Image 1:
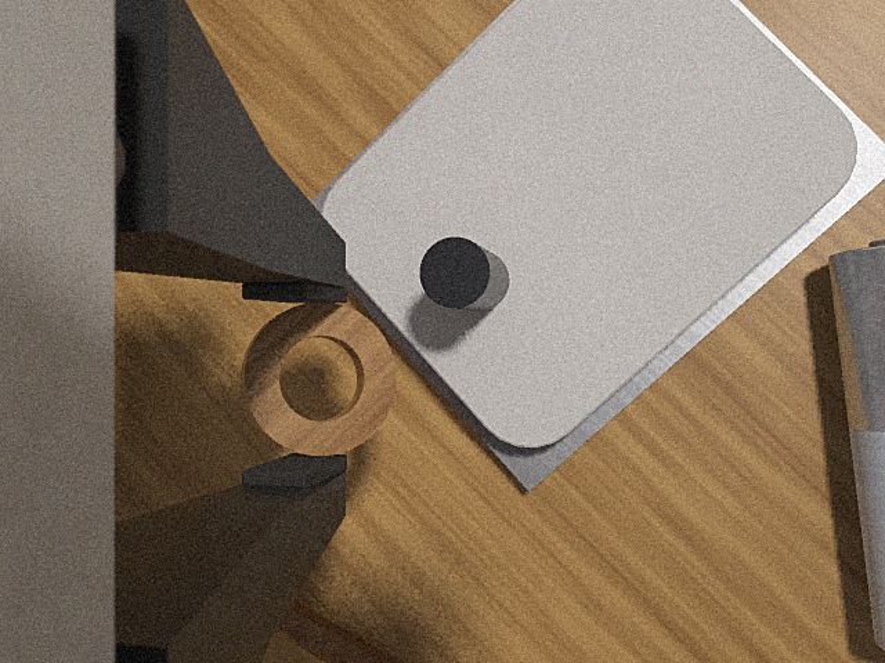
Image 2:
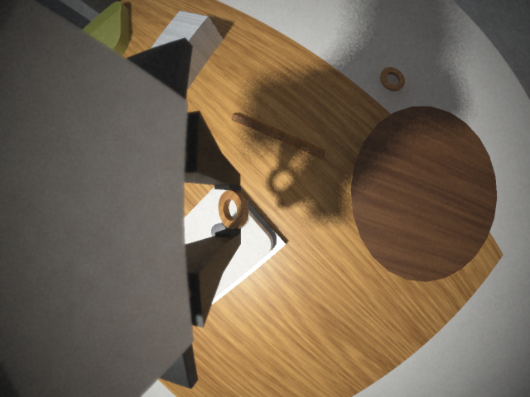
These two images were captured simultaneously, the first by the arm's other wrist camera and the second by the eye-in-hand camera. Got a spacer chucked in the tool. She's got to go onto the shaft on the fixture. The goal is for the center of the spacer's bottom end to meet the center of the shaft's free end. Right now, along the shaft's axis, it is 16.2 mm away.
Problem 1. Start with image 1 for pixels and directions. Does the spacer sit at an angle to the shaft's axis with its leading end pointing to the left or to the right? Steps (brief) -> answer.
Leading end at [316, 379]
10 mm back along its center line: [330, 377]
If it were straight, that would be at [292, 382]
The difference has a component of 35.3 px to the right
At about 6.94 px/mm, that's 35.3 / 6.94 = 5.1 mm
Its tail end leans asin(5.1 / 10) = 31° that way, so its leading end points to the left
=> Left
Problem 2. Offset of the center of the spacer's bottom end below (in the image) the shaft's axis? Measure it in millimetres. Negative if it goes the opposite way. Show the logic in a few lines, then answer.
Leading end at [316, 379], shaft at [454, 272]
Gap along the axis ≈ 16.2 mm
Pushed straight on, it lands at [348, 374]
Its miss has a component of 101.6 px toward the bottom of the picture
Scale that way ≈ 6.13 px/mm
Offset = 101.6 / 6.13 = 16.6 mm
=> 16.6
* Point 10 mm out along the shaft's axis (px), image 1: [442, 268]
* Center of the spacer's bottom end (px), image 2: [235, 209]
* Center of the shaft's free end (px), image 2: [218, 232]
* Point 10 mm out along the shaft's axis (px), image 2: [212, 234]
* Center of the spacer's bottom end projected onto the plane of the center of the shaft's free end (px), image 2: [244, 207]
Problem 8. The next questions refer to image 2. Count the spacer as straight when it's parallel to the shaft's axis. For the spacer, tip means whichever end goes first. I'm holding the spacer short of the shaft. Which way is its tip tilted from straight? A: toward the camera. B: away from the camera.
A
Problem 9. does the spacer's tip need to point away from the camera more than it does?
yes
